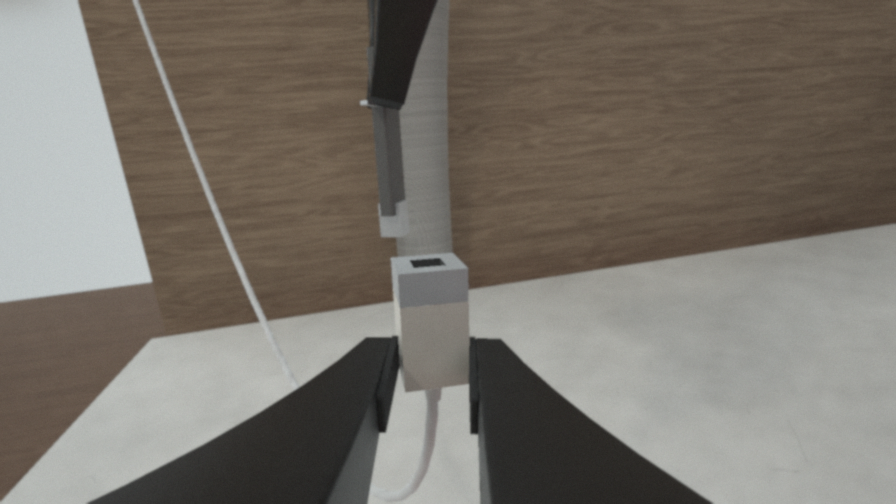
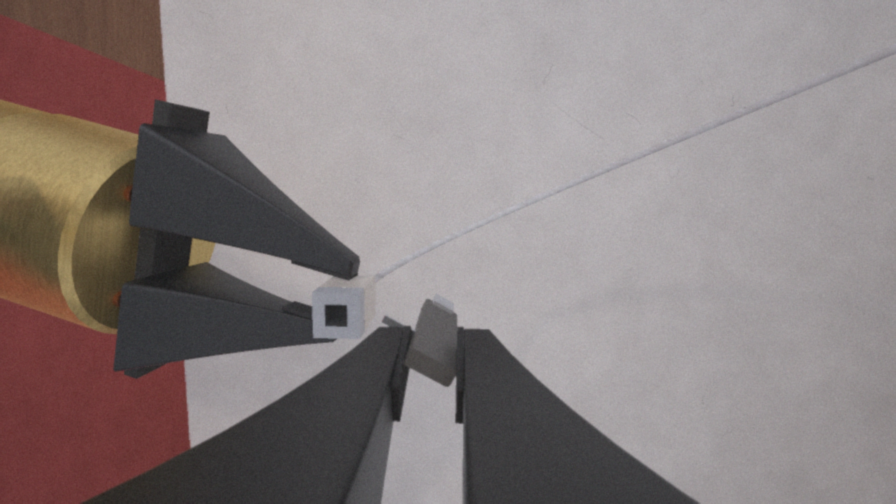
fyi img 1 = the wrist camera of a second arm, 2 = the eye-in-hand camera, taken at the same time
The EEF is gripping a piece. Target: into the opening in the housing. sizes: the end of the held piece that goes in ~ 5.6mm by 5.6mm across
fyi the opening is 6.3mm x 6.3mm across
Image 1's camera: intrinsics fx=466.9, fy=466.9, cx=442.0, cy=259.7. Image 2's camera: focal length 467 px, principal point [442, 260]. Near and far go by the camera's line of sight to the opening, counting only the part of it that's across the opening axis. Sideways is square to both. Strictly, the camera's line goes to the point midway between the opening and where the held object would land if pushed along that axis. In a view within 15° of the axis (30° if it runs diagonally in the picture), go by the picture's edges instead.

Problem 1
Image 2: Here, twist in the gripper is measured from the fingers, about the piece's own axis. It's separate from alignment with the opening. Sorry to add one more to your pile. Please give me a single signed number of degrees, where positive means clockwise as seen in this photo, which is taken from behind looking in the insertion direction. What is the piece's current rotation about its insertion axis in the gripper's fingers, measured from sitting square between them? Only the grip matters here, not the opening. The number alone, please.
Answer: 28
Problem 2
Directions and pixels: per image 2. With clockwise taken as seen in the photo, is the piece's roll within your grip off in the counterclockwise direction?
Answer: No
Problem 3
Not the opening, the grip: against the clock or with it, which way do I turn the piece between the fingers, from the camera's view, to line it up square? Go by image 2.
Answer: against
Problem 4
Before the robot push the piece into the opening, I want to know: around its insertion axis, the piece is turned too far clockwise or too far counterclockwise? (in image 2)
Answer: Too far clockwise
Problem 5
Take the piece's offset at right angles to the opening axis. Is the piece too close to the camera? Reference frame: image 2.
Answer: Yes.
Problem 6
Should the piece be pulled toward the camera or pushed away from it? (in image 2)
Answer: pushed
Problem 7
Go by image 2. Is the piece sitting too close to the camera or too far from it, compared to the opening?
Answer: Too close
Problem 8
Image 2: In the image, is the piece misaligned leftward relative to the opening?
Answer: No
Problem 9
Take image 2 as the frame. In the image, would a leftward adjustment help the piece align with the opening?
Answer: Yes
